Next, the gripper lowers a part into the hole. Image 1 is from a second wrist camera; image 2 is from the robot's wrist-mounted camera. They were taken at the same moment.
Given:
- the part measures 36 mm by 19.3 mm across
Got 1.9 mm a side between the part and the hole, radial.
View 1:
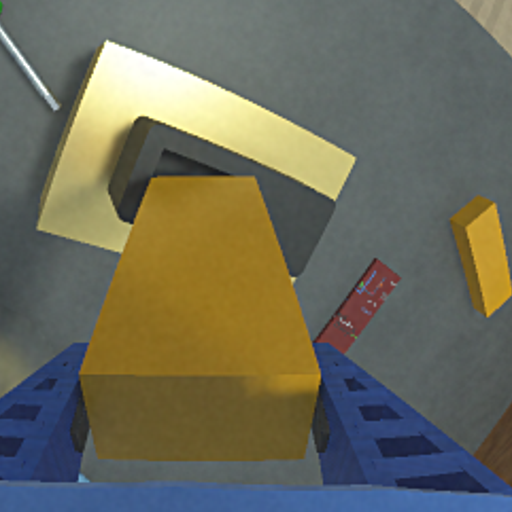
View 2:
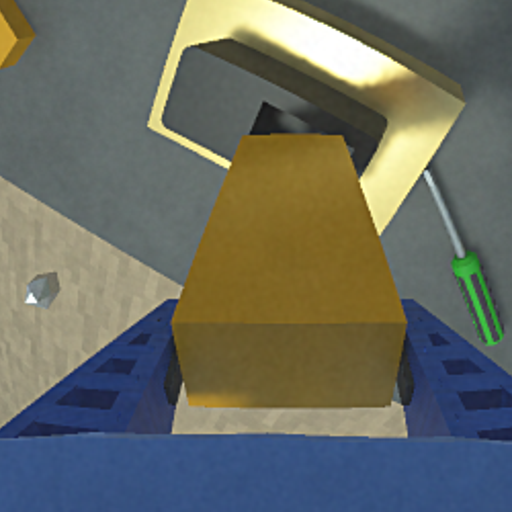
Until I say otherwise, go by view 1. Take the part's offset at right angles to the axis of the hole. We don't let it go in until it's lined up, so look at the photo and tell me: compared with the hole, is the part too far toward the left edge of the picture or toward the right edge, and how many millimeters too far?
Toward the left edge, 2 mm

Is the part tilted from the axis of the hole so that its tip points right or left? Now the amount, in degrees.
17° right

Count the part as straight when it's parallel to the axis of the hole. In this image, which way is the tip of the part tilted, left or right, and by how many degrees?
Right, 17 degrees

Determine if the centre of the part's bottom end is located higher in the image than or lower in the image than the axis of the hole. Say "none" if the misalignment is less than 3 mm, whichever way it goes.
none

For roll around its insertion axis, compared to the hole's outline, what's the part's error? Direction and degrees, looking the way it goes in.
Counterclockwise 25°

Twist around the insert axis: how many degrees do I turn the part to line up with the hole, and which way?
25°, clockwise
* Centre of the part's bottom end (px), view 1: (203, 202)
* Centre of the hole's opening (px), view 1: (199, 194)
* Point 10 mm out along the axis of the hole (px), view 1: (207, 201)
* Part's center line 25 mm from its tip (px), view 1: (203, 227)
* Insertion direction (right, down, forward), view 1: [-0.29, -0.49, 0.82]
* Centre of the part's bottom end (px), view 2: (292, 159)
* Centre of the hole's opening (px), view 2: (296, 148)
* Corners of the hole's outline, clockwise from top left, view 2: (263, 100), (354, 149), (328, 196), (242, 149)
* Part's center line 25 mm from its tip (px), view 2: (292, 183)
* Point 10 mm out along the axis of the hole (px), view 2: (288, 156)
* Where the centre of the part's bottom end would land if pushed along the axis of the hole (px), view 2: (301, 149)
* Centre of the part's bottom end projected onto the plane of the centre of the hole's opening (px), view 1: (194, 194)

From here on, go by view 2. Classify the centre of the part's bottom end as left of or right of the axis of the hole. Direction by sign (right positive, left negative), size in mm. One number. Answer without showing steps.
2

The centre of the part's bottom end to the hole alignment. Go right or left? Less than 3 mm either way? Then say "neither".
neither
